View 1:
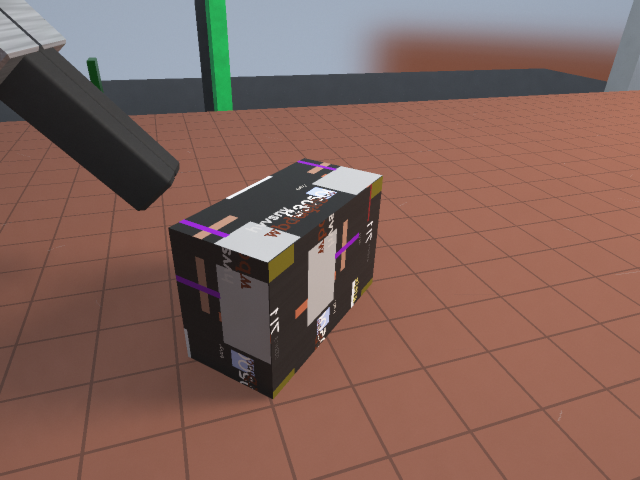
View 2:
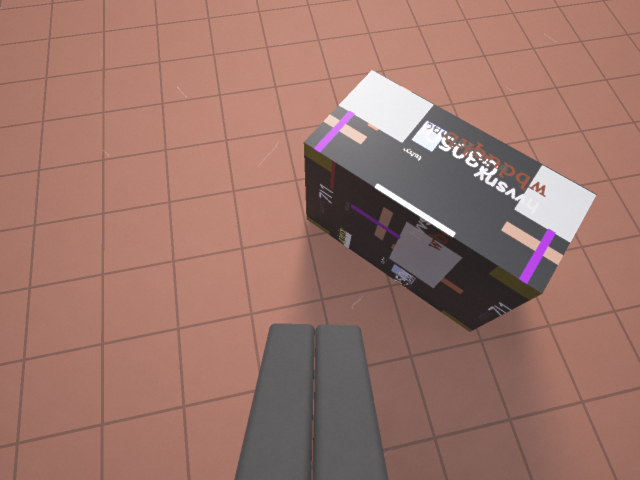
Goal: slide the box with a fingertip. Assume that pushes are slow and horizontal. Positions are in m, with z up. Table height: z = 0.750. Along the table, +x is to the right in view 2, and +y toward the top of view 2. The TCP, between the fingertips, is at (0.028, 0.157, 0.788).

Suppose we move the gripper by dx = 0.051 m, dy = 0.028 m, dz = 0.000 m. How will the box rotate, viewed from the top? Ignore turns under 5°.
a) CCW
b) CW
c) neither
a

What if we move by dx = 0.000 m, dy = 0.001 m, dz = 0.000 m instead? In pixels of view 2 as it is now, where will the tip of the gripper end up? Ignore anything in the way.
(314, 350)

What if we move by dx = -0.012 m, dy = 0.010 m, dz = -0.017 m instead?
(275, 327)

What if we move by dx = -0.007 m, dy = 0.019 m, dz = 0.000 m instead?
(290, 279)

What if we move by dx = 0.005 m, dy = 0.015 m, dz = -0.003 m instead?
(331, 299)
